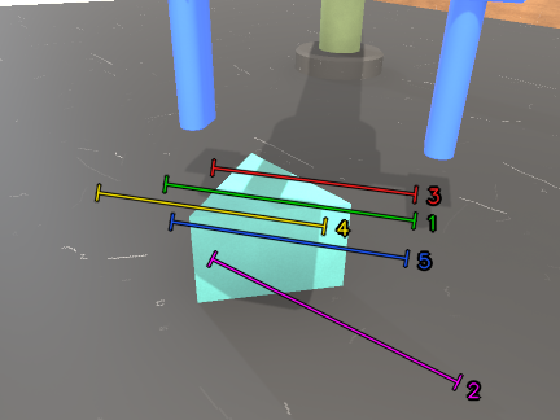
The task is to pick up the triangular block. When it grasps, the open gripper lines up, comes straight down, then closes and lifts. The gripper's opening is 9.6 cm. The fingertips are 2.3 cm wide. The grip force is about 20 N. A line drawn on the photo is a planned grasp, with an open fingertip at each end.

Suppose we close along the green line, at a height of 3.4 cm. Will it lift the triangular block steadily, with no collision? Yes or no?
Yes
